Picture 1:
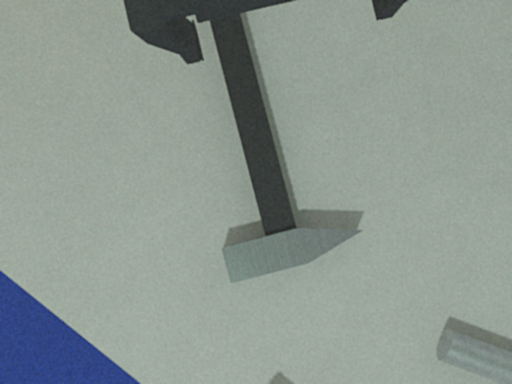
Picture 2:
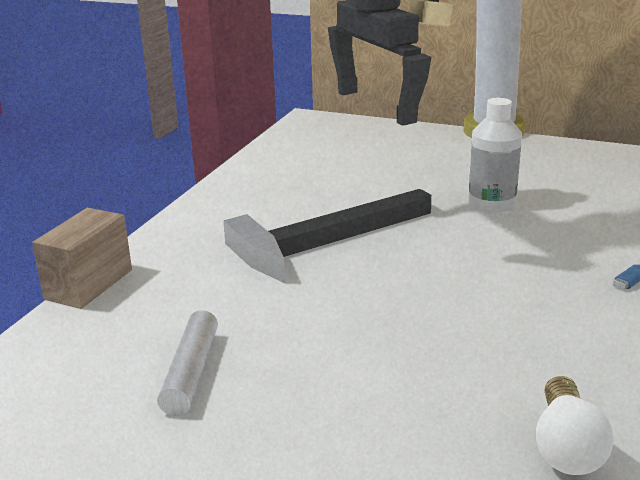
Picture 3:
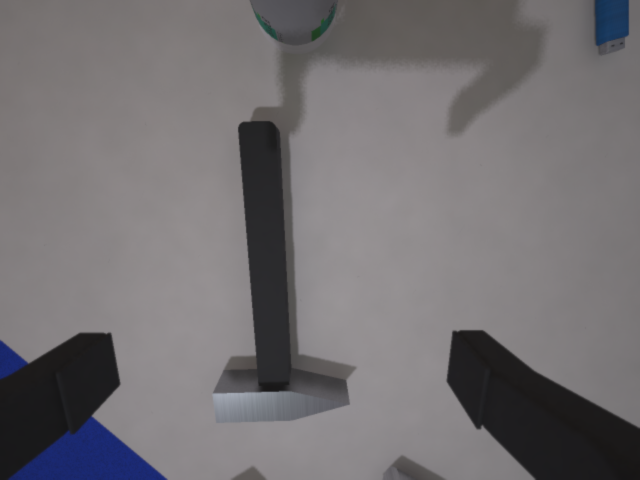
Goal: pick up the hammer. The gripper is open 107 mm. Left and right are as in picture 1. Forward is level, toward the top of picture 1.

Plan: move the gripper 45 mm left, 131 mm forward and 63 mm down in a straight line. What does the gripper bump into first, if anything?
Nothing
